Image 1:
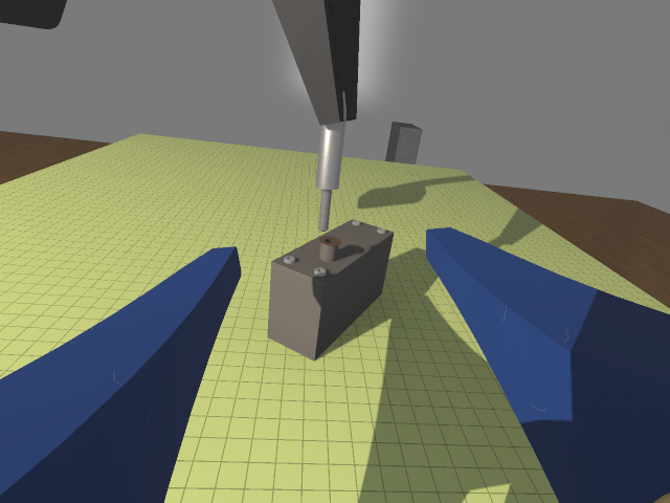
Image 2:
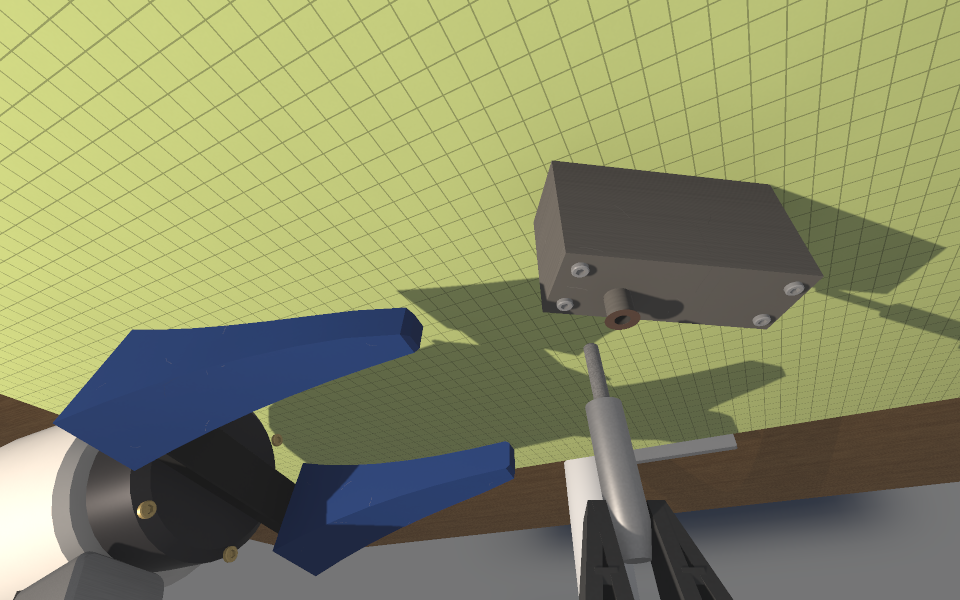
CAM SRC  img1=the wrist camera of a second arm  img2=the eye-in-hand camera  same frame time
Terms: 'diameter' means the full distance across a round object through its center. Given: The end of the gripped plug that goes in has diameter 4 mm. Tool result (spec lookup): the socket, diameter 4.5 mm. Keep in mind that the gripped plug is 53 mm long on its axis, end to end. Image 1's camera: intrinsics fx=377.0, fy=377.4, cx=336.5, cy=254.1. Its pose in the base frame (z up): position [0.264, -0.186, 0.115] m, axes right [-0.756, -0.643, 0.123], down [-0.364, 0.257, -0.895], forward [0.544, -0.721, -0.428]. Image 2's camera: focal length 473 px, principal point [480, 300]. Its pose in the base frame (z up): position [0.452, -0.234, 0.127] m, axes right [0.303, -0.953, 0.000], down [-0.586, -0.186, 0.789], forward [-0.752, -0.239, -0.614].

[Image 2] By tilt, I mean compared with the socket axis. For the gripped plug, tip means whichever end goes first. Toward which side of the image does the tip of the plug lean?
Left

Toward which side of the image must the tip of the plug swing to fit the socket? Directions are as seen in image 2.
Right

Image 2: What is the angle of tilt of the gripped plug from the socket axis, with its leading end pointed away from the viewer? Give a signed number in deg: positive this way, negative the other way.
1

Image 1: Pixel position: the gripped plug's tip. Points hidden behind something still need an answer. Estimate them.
[323, 230]

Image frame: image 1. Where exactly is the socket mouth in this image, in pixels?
[330, 241]

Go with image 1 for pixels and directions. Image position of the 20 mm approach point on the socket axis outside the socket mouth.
[335, 197]

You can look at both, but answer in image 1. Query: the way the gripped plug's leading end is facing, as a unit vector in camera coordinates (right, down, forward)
[-0.10, 0.91, 0.39]

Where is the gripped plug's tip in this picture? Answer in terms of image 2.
[590, 345]

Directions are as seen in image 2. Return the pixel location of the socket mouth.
[622, 319]

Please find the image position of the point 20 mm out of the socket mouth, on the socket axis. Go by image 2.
[636, 382]

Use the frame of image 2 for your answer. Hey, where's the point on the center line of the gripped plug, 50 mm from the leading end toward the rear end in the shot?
[634, 546]

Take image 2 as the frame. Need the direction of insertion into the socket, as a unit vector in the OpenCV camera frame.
[0.00, -0.79, 0.61]

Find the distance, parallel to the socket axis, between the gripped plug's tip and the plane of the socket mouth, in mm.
8.5 mm

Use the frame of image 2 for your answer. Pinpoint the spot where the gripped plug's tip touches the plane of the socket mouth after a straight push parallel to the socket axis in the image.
[586, 320]

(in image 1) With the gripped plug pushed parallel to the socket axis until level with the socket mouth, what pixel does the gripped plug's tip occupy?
[320, 249]
